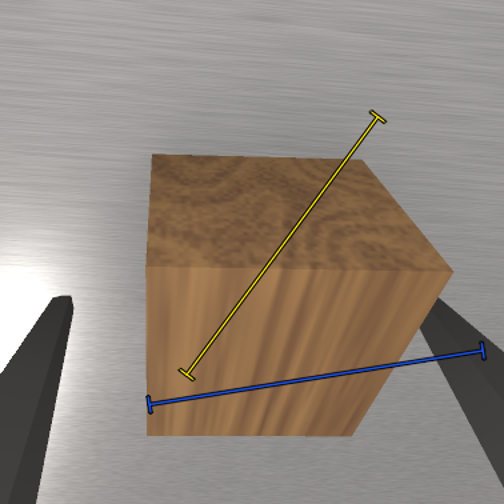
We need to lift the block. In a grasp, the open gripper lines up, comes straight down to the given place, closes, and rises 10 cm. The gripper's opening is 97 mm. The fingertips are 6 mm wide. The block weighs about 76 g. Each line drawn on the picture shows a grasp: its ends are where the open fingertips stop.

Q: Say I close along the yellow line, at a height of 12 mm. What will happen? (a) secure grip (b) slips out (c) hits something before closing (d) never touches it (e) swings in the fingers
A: a
